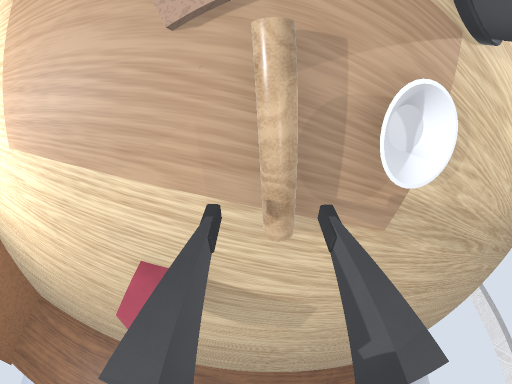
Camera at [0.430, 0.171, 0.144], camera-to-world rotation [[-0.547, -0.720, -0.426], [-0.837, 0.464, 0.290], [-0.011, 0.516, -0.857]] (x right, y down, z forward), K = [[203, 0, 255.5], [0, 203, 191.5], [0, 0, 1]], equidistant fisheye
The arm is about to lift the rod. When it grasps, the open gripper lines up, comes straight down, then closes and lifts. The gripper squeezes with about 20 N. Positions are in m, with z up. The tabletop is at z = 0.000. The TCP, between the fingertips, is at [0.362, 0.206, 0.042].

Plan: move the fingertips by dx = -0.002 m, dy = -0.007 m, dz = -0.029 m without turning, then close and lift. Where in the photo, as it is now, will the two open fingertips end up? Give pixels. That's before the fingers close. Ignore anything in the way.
[235, 186] and [318, 186]

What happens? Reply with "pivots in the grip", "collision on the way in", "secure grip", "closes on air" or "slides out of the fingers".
secure grip

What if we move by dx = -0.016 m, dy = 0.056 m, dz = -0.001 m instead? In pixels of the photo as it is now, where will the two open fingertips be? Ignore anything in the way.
[181, 253] and [258, 257]

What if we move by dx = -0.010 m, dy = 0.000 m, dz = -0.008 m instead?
[232, 215] and [321, 215]

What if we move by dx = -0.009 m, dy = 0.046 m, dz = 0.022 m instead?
[174, 267] and [265, 272]

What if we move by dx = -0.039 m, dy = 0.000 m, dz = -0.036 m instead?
[256, 217] and [325, 216]

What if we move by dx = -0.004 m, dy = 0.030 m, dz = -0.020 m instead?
[199, 216] and [279, 217]

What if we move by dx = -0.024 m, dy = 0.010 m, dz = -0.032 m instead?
[236, 213] and [310, 213]

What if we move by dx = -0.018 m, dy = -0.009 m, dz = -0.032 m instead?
[250, 198] and [326, 198]
